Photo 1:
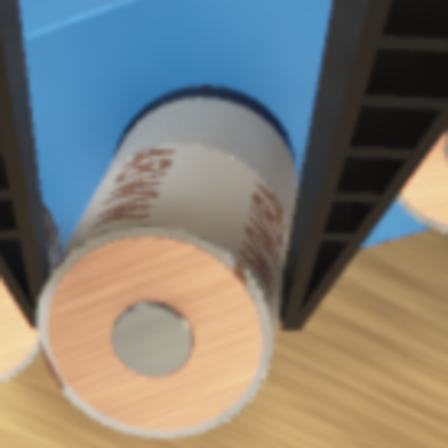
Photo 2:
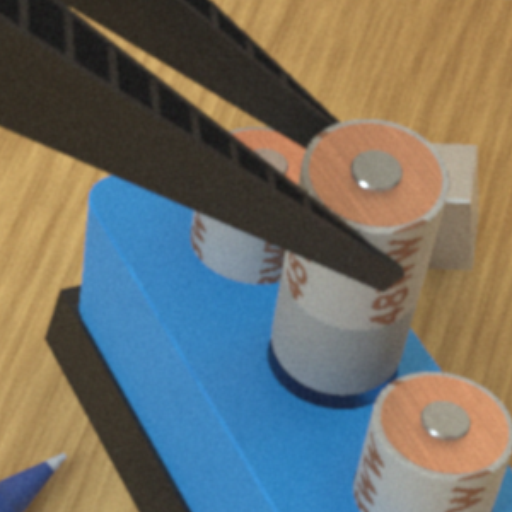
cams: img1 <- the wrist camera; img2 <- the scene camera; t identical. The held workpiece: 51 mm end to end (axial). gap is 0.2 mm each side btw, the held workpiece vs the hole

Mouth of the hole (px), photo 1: (205, 170)
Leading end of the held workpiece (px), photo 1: (205, 184)
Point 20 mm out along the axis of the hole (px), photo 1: (210, 225)
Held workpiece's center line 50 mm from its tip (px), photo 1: (153, 337)
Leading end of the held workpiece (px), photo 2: (337, 340)
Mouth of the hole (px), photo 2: (333, 360)
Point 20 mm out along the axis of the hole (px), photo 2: (349, 287)
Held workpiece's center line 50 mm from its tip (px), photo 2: (376, 173)
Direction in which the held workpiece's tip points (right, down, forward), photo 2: [-0.12, 0.56, 0.82]
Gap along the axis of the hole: 5.7 mm
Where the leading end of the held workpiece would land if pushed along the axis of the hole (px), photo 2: (332, 360)
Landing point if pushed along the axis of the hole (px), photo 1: (203, 169)
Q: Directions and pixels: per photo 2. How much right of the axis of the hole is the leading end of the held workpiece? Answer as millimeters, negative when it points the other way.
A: 0.0
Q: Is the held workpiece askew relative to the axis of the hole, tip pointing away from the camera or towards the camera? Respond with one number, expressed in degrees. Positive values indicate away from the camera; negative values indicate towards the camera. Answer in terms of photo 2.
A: 9
